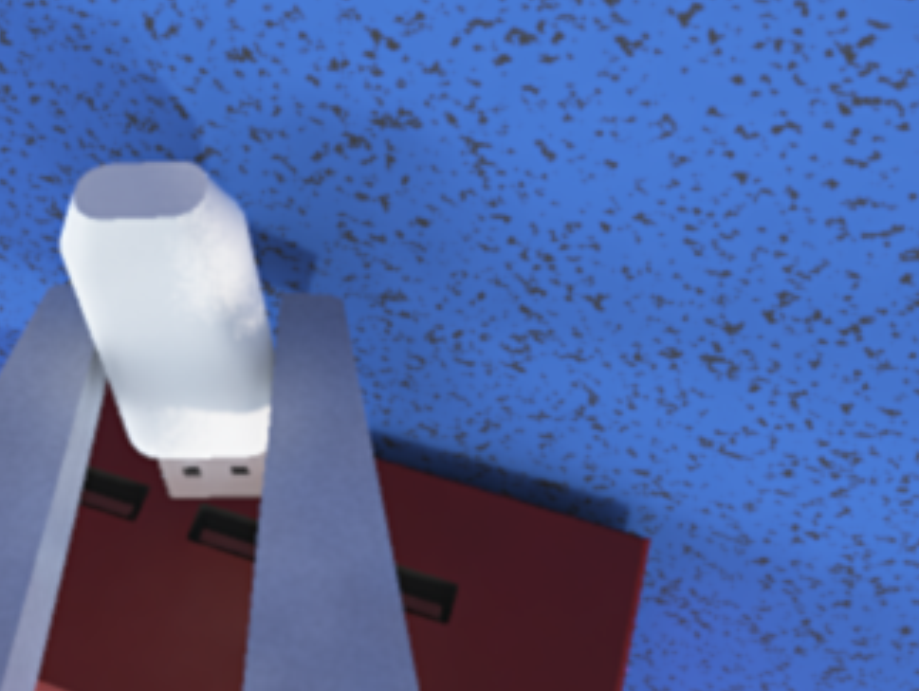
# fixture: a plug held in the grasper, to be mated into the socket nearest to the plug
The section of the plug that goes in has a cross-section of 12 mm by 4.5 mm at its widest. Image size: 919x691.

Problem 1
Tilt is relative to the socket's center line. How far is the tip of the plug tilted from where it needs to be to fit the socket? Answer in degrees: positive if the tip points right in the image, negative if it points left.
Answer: +3°
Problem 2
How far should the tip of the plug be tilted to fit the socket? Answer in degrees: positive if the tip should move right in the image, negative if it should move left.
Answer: -3°
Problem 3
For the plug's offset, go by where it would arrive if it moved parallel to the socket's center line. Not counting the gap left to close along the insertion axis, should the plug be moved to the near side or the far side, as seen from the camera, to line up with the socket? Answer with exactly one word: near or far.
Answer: near
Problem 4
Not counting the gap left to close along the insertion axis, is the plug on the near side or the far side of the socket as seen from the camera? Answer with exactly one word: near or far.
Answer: far
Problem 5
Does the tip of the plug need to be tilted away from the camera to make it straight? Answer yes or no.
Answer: yes
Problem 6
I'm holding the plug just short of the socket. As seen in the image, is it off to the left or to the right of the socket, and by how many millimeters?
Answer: To the left, 1 mm
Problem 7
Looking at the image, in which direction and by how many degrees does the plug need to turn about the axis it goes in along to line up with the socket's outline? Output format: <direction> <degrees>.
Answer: clockwise 17
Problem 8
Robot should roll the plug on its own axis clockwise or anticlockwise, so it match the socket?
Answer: clockwise
